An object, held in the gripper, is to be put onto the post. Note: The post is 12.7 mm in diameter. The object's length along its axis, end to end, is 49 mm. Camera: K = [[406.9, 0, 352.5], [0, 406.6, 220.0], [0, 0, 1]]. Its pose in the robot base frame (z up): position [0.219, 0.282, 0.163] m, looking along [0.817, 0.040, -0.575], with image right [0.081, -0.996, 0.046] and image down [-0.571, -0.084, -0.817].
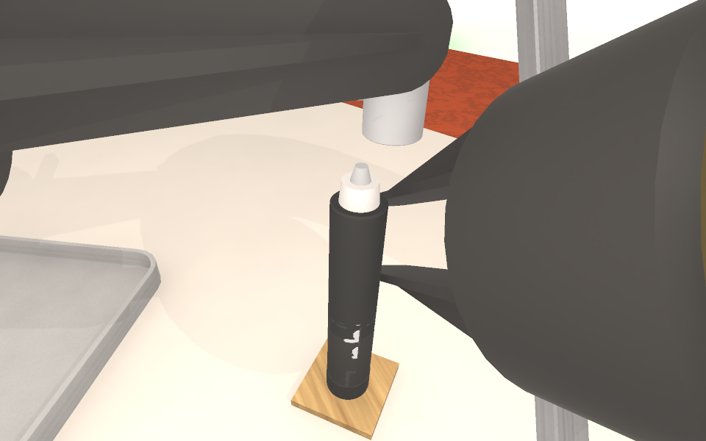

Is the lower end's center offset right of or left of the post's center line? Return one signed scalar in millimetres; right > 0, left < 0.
+7.8

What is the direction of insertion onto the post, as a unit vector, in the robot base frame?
[0.00, 0.00, -1.00]

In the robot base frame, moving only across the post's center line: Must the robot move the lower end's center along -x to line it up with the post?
yes

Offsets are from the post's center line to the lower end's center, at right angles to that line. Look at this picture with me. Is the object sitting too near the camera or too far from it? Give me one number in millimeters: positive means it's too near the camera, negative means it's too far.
-1.3 mm

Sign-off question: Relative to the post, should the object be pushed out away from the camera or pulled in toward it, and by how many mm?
In toward the camera, 1.3 mm

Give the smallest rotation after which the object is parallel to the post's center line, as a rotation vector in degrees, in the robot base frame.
[1, -1, 0]
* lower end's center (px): (392, 133)
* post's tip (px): (361, 165)
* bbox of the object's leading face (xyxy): [362, 122, 422, 146]
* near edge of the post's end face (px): (361, 168)
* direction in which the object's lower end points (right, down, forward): [-0.03, 0.83, 0.56]
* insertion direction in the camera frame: [-0.05, 0.82, 0.58]
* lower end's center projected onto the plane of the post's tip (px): (388, 165)
